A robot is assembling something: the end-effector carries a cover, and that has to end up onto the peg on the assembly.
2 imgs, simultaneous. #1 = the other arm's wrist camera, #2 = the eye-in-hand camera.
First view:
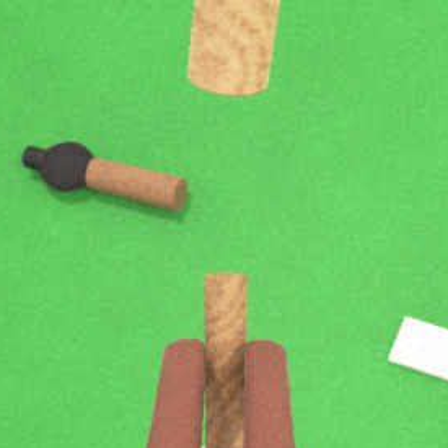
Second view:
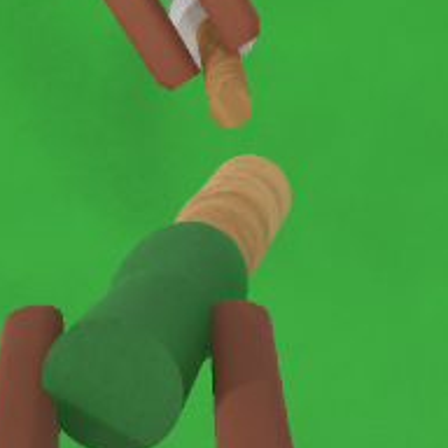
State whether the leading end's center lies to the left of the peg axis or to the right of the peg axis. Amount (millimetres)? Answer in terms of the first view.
0.1 mm right
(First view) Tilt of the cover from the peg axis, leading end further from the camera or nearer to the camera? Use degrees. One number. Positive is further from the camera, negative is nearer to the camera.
21
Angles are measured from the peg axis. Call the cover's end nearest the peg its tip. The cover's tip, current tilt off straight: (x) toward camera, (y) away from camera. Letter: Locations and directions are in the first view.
y
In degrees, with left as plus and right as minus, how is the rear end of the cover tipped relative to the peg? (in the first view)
-6°
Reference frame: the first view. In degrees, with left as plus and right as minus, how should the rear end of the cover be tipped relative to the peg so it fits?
+6°
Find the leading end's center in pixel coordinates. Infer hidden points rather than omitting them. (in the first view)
(227, 81)
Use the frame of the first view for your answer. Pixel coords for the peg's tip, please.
(226, 276)
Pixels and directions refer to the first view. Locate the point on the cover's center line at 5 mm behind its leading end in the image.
(232, 39)
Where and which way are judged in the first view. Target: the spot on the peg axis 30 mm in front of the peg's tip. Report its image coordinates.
(227, 26)
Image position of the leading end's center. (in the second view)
(249, 195)
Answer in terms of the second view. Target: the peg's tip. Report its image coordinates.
(231, 107)
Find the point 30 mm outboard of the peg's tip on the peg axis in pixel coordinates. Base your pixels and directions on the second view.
(255, 221)
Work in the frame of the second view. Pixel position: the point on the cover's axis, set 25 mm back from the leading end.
(206, 256)
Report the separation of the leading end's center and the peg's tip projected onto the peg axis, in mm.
23.8
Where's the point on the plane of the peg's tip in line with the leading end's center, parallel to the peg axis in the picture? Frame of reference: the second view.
(230, 108)
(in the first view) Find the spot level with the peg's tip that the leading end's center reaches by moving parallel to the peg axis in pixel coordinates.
(226, 276)
